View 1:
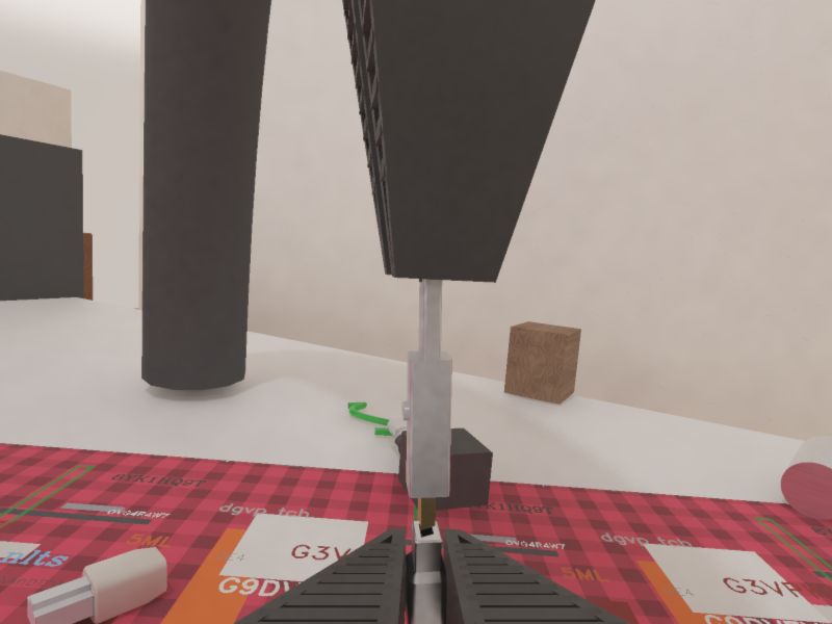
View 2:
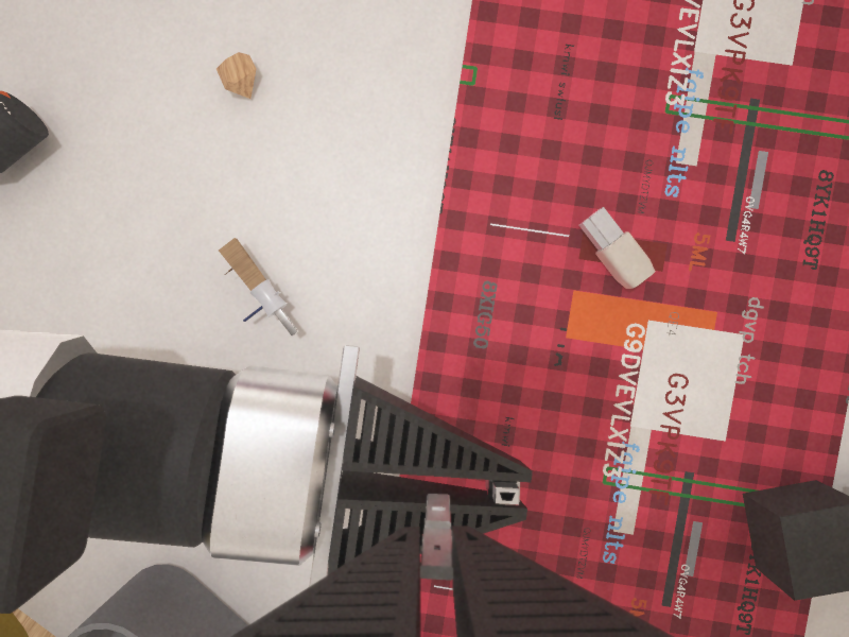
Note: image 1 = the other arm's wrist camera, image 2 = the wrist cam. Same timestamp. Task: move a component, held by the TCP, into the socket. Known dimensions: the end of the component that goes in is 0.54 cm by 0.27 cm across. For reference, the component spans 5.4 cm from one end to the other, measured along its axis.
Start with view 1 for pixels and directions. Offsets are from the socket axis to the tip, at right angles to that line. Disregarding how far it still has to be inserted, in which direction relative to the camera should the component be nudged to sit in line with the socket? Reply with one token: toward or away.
away

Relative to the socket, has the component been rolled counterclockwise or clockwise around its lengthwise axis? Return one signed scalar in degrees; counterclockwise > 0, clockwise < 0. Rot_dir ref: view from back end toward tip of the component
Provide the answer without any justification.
0

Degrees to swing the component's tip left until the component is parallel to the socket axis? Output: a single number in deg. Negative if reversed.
0

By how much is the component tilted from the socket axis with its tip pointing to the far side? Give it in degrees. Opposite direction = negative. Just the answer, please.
0
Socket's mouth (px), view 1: (426, 530)
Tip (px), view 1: (426, 521)
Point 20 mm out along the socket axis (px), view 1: (427, 448)
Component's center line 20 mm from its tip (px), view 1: (428, 415)
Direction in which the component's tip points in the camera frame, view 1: [-0.01, 0.99, 0.14]
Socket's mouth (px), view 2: (507, 496)
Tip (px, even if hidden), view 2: (438, 498)
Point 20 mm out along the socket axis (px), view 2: (514, 515)
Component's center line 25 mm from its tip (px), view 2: (437, 526)
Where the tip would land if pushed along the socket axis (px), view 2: (438, 484)
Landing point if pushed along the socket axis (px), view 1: (425, 605)

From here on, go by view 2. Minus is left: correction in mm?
23.6 mm

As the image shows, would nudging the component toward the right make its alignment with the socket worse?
No
